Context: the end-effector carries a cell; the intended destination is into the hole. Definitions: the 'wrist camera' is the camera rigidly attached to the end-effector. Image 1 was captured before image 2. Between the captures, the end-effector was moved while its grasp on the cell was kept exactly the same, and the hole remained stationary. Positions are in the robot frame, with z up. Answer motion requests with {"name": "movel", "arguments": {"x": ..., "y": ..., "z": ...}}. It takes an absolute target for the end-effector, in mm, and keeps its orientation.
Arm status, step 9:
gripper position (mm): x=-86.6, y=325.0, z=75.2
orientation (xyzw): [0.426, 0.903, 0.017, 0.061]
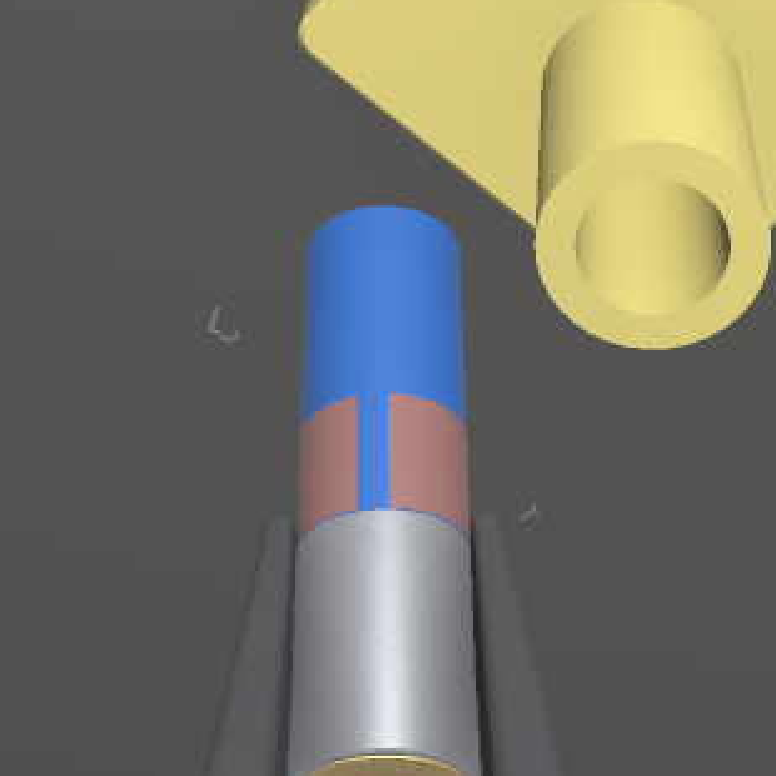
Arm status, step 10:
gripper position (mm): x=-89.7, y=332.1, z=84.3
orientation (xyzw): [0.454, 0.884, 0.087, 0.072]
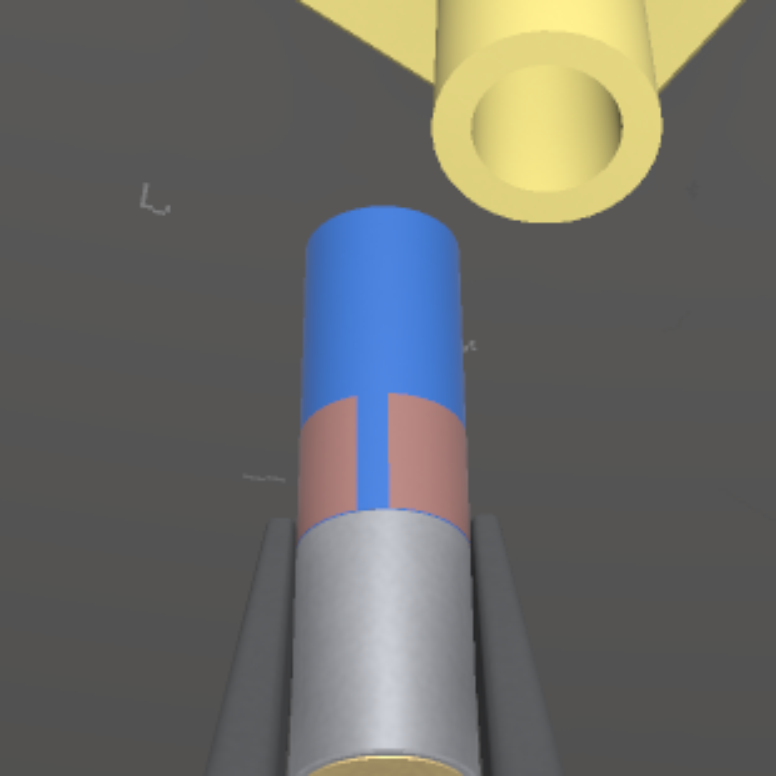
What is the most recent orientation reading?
[0.454, 0.884, 0.087, 0.072]
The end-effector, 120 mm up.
{"name": "movel", "arguments": {"x": -89.7, "y": 332.1, "z": 204.3}}
